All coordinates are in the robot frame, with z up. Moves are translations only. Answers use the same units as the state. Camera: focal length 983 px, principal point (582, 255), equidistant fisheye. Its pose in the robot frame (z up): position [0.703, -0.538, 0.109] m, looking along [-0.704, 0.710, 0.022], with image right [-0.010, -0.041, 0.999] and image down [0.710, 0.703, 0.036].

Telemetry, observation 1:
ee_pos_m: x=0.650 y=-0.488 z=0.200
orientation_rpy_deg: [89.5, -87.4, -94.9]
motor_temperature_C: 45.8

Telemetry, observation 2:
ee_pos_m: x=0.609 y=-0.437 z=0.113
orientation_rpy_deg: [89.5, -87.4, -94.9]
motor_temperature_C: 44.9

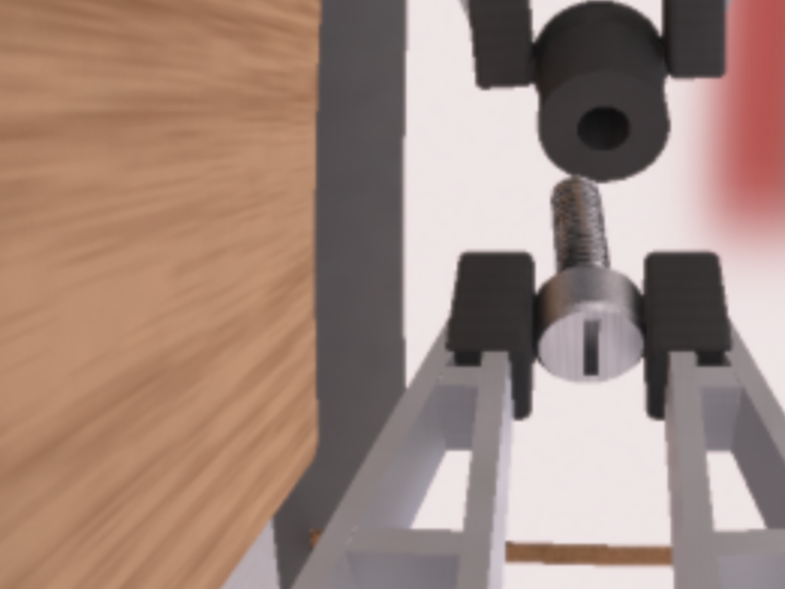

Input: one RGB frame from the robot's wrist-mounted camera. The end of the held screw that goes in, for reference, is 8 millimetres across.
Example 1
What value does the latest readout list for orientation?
[89.5, -87.4, -94.9]
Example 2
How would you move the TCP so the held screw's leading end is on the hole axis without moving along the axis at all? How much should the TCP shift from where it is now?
x=0.000 y=0.000 z=0.005
